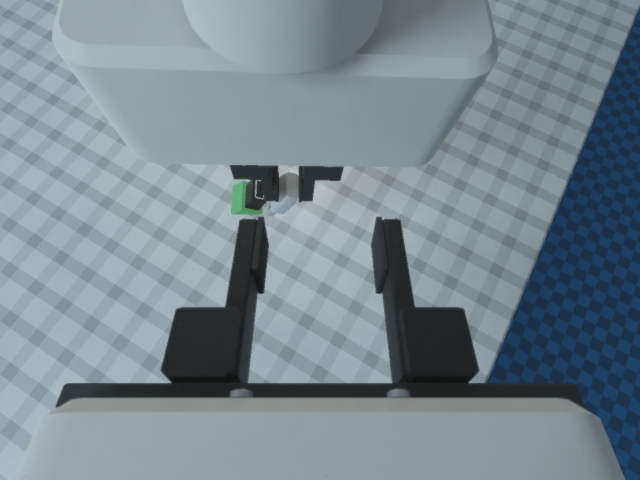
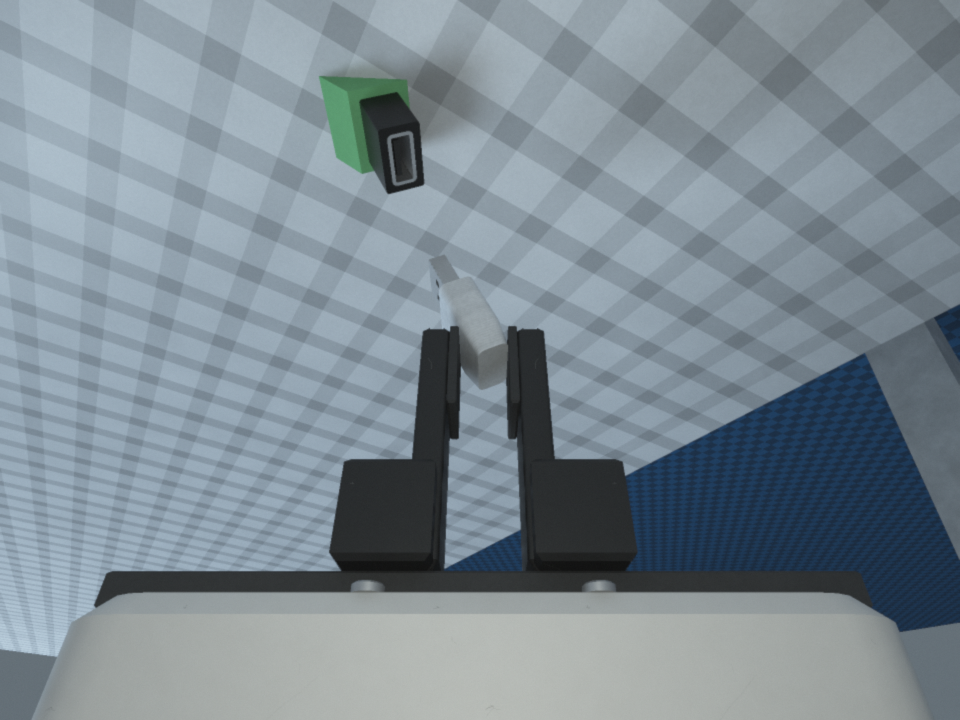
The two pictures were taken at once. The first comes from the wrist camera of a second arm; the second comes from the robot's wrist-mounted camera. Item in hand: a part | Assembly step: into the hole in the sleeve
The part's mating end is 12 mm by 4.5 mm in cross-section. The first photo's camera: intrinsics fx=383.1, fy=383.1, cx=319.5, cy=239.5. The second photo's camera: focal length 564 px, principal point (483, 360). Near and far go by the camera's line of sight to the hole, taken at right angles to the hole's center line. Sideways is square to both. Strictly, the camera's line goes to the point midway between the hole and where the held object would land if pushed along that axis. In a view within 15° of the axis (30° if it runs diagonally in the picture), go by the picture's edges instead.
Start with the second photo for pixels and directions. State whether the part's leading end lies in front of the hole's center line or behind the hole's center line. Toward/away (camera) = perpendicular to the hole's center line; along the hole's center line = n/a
behind
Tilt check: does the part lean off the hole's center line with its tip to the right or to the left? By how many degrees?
0 degrees
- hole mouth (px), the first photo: (259, 189)
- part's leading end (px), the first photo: (270, 206)
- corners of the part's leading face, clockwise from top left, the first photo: (266, 197), (273, 198), (273, 216), (266, 215)
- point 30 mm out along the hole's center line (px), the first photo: (276, 169)
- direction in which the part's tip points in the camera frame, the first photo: [-0.48, 0.29, 0.83]
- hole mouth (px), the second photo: (402, 159)
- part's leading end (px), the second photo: (438, 273)
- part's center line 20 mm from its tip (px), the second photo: (469, 327)
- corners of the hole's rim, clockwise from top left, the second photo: (390, 138), (409, 134), (413, 178), (396, 182)
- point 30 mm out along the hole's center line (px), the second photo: (448, 232)
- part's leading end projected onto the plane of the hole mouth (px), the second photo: (410, 226)
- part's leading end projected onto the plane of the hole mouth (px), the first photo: (258, 218)
